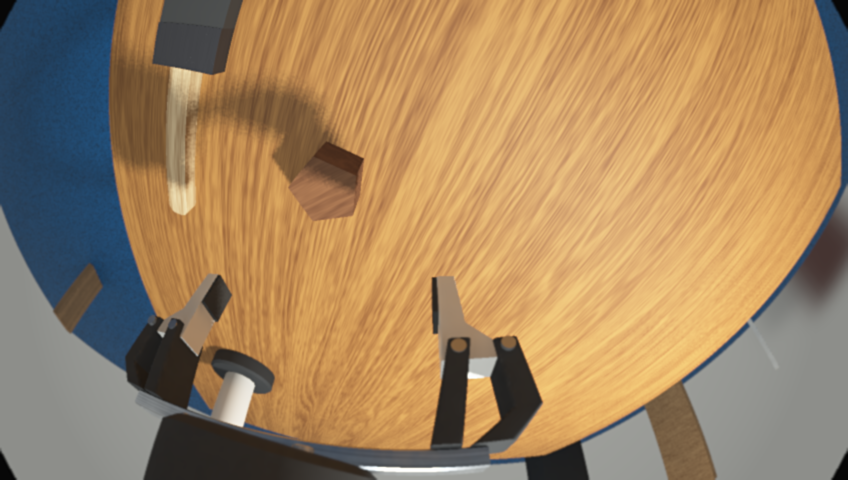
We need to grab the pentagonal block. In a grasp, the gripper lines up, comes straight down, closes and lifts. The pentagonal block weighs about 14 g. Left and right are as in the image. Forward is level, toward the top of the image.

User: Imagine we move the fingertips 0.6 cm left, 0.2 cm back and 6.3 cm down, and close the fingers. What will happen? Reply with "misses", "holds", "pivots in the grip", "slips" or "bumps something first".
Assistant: holds
